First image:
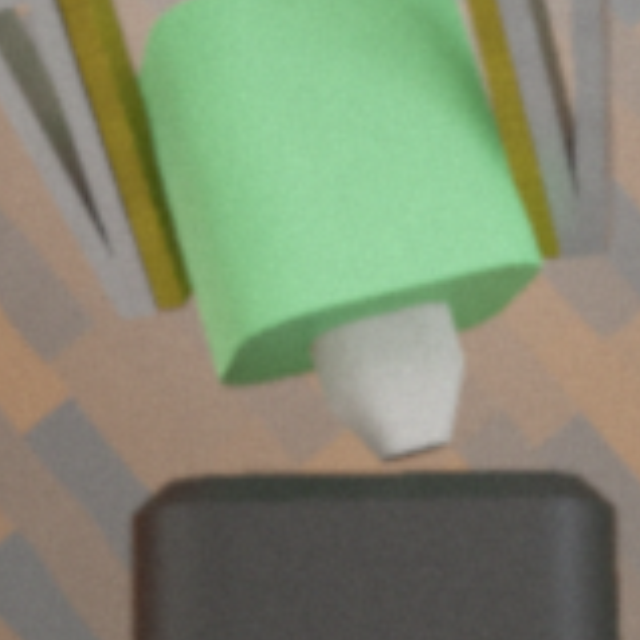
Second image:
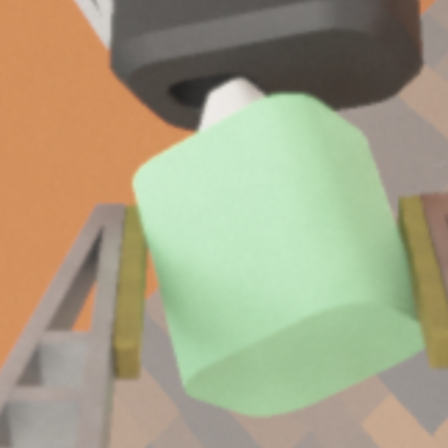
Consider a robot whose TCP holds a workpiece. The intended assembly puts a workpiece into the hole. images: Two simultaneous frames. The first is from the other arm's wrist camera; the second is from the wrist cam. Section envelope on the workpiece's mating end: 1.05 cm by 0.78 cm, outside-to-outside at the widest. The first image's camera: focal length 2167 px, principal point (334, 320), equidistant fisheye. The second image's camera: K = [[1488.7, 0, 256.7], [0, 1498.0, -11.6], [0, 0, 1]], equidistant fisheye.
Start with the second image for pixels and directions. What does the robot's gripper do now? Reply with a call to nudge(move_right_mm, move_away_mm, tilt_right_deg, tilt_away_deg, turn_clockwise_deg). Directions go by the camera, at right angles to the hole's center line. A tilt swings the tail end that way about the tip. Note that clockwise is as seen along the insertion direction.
nudge(-1.8, 4.7, -14, 6, 10)
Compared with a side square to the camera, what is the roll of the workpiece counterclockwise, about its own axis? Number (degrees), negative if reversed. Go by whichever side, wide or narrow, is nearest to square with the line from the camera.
24
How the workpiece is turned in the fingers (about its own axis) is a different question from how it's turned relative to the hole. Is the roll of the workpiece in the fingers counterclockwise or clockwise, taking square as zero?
Counterclockwise
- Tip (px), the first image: (415, 452)
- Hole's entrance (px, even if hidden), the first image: (459, 489)
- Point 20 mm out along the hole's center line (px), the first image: (452, 231)
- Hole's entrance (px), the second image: (215, 93)
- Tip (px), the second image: (230, 92)
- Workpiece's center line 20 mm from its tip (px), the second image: (274, 243)
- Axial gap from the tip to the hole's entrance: 2.3 mm
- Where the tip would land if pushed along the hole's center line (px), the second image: (230, 75)
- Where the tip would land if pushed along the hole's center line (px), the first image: (415, 483)
